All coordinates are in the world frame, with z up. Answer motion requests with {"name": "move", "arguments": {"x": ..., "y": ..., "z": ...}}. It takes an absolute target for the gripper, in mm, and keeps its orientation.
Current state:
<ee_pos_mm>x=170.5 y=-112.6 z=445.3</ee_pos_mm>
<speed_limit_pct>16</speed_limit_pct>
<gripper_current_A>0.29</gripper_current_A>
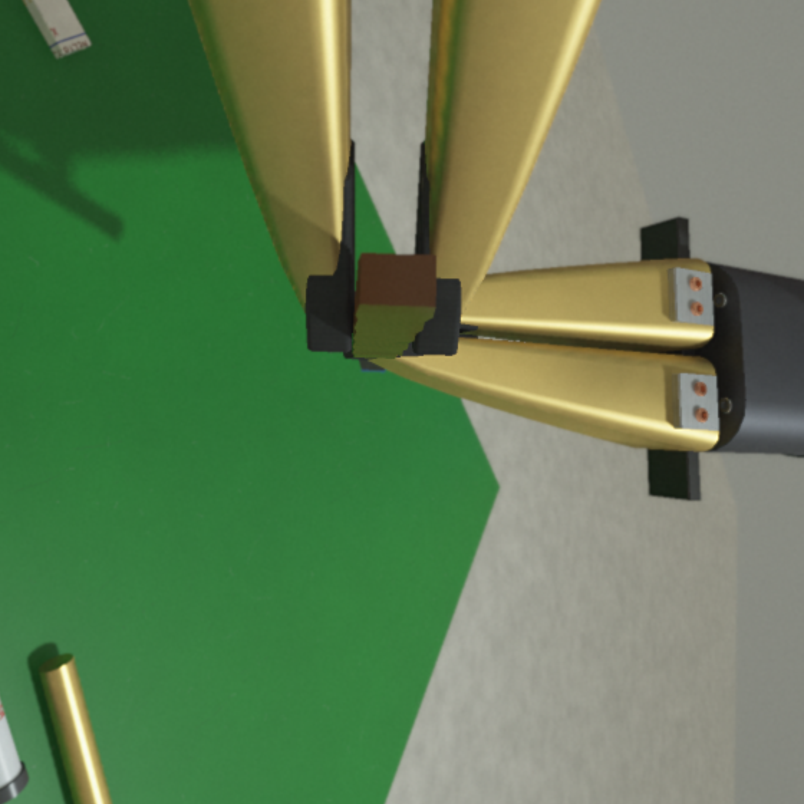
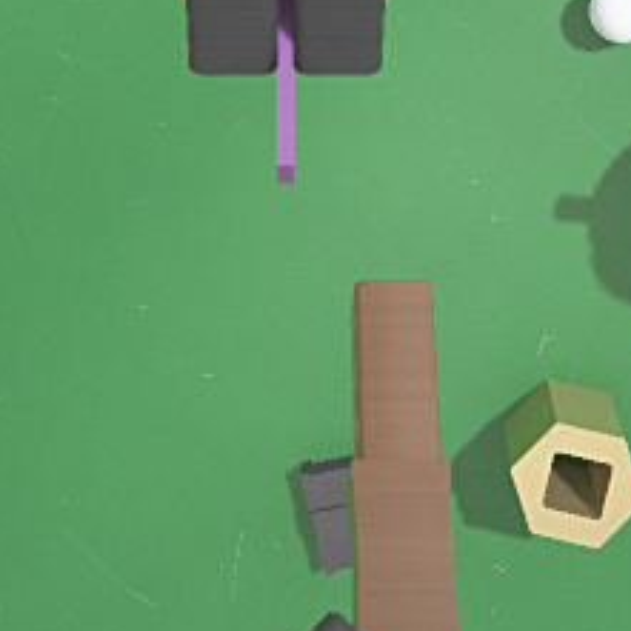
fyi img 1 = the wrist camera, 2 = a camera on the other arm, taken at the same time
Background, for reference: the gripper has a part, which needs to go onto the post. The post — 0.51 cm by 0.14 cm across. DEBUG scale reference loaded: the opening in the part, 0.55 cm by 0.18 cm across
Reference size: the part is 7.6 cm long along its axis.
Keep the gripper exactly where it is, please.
{"name": "move", "arguments": {"x": 170.5, "y": -112.6, "z": 445.3}}
